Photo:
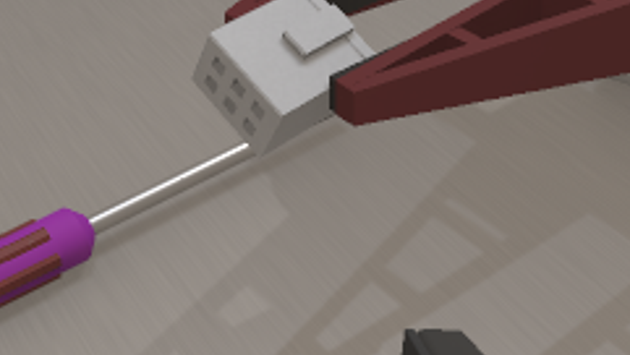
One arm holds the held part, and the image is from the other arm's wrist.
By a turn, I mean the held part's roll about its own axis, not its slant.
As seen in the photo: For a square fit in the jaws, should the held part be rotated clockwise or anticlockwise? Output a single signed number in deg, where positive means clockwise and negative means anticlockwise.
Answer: -28
